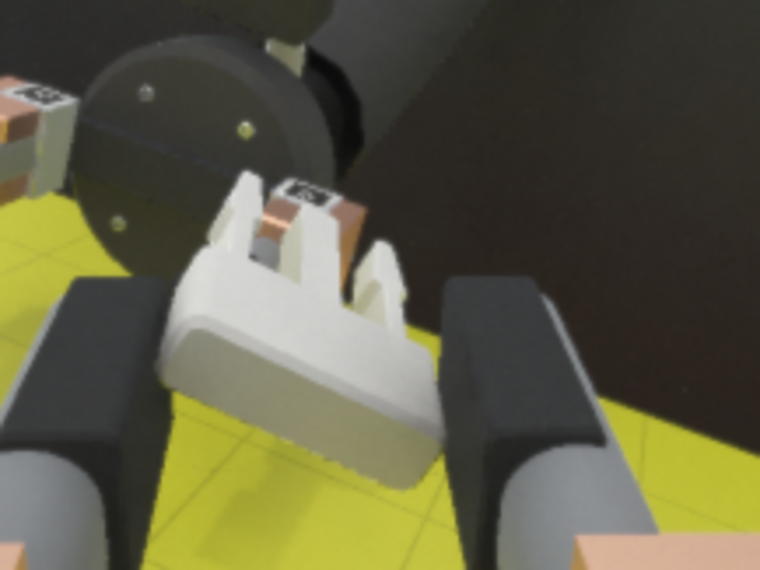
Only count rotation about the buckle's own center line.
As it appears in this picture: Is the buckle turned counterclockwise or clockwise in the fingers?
Clockwise
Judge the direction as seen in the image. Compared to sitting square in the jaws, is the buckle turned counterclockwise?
No
